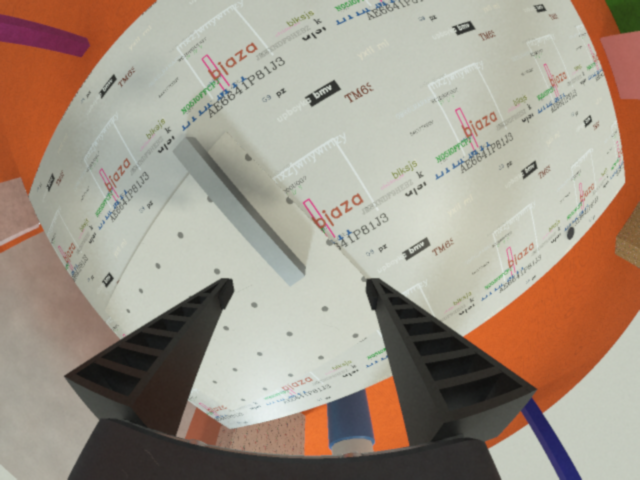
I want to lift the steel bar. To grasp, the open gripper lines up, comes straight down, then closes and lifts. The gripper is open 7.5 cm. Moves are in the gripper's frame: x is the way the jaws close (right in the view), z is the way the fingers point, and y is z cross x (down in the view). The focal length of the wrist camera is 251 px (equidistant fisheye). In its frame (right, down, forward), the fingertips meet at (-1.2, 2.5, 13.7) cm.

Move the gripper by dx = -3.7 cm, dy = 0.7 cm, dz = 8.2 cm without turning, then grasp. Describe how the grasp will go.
The fingers miss it, and close on air.

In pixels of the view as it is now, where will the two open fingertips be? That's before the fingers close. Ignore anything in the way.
(223, 245) and (305, 245)

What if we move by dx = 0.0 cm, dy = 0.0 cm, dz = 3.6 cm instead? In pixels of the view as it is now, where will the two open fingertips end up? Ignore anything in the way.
(248, 259) and (356, 258)

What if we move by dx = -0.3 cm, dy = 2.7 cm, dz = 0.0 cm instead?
(236, 321) and (357, 322)

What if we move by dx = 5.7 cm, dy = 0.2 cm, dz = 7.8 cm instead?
(327, 241) and (411, 240)

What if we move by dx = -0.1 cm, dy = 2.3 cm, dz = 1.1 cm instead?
(241, 306) and (357, 306)
